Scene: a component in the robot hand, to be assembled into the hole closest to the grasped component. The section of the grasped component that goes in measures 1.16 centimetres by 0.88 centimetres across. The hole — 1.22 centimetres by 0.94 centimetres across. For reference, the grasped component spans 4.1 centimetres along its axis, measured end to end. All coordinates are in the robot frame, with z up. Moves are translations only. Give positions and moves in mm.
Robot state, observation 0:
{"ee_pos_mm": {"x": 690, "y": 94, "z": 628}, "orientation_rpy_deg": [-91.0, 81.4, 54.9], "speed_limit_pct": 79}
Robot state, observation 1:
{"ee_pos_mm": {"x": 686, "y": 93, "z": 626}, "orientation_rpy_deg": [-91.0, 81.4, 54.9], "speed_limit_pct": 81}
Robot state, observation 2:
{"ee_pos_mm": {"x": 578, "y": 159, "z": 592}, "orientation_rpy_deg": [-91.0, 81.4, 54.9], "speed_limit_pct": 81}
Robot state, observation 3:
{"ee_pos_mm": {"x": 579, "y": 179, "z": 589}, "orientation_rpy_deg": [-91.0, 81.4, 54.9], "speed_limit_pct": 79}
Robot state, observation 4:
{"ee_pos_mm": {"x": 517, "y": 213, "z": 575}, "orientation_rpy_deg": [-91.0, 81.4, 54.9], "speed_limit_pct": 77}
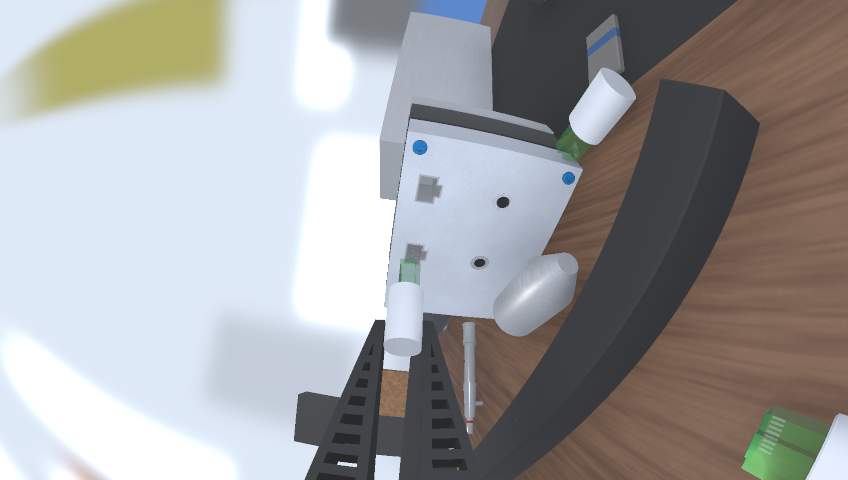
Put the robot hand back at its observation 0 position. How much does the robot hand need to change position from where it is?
{"x": 173, "y": -119, "z": 53}
